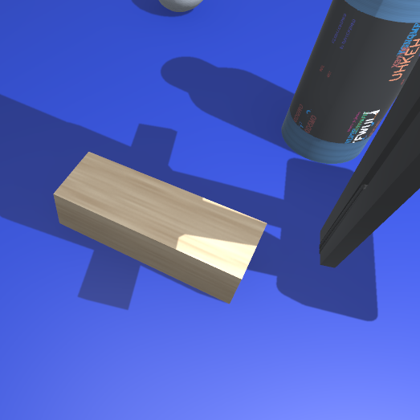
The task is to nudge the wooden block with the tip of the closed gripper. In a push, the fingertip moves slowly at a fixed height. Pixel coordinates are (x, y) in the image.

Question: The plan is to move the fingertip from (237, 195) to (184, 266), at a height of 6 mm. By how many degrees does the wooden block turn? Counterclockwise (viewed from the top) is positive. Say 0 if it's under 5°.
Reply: -39
